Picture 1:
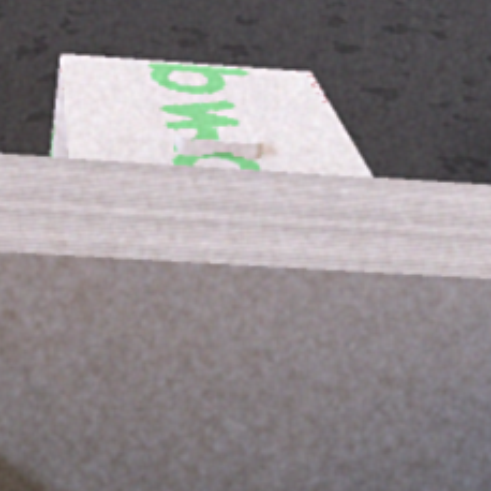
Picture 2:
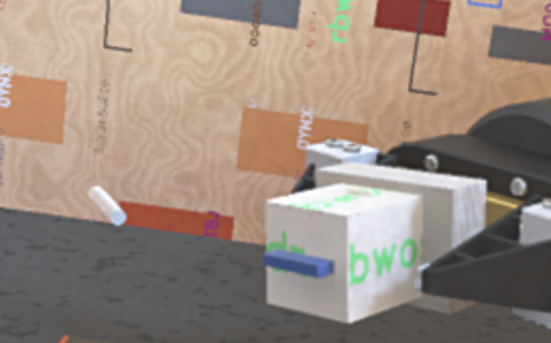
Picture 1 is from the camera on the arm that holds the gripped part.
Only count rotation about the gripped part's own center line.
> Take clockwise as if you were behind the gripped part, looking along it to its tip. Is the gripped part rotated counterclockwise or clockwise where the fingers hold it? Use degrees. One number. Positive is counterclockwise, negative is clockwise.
-6
